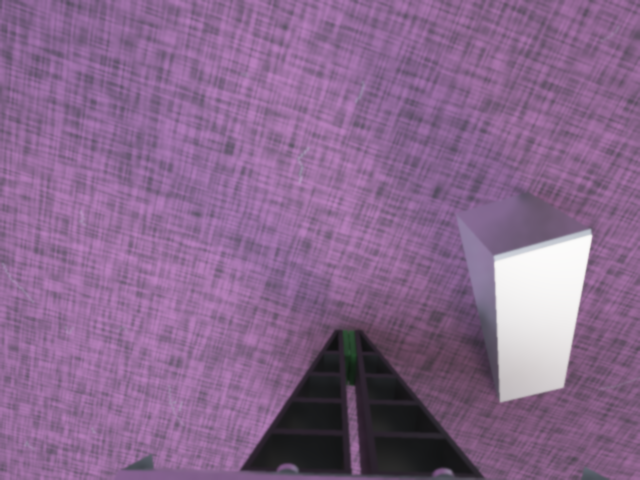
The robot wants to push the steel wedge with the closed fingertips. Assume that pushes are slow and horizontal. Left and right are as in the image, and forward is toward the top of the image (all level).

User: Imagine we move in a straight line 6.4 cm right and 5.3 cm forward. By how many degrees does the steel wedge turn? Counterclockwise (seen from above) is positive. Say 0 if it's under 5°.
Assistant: -42
